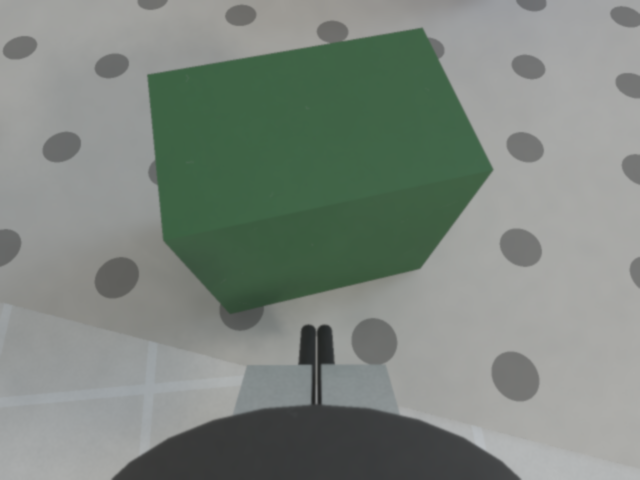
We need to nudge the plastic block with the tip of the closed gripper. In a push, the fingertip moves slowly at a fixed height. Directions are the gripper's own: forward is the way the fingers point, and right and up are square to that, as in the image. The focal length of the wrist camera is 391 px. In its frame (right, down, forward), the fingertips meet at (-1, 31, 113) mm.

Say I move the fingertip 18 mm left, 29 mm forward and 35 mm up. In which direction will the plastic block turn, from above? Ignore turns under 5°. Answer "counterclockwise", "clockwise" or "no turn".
clockwise
